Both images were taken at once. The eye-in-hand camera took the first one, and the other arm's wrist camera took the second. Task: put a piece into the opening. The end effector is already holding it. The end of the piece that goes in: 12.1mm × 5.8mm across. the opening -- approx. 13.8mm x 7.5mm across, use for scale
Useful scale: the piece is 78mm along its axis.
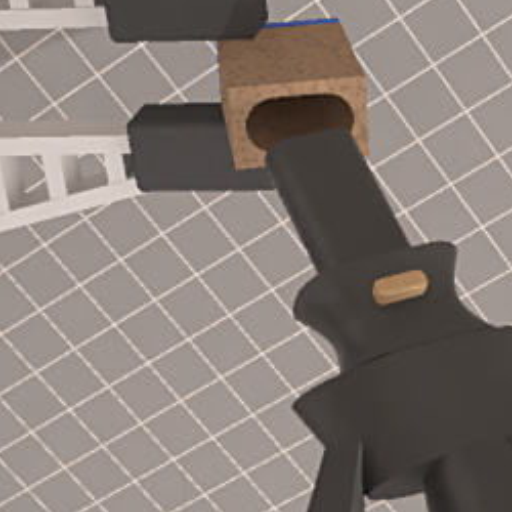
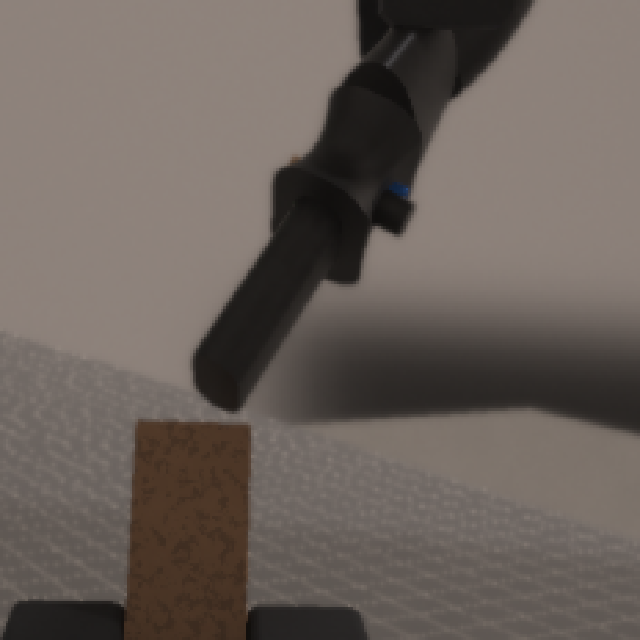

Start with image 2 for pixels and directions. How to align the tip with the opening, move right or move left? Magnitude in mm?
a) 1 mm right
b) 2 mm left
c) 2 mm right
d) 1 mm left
b

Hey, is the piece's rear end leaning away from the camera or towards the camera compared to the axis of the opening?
Away

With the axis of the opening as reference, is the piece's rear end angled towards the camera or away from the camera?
Away

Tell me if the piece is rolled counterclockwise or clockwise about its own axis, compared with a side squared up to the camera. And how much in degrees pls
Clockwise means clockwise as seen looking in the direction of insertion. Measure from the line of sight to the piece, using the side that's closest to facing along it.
13 degrees clockwise

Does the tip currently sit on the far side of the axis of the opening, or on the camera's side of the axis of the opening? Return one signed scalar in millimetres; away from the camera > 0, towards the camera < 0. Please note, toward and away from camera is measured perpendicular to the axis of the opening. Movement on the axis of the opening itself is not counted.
0

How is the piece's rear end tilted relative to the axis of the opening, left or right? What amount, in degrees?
30 degrees right

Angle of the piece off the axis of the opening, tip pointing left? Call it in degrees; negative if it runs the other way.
30
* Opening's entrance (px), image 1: (300, 122)
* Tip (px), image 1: (307, 148)
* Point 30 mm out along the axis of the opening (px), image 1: (332, 220)
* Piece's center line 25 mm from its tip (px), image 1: (388, 306)
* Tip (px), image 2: (215, 385)
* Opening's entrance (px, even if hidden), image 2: (197, 429)
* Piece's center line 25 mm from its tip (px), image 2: (332, 205)
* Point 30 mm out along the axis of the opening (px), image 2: (208, 146)
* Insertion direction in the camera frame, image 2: [-0.04, 0.94, -0.34]
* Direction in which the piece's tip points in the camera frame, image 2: [-0.53, 0.69, -0.49]
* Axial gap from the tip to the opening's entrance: 5 mm
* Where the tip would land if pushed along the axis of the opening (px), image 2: (213, 430)
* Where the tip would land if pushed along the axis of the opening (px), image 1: (303, 134)

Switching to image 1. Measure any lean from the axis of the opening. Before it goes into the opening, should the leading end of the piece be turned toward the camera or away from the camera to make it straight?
away
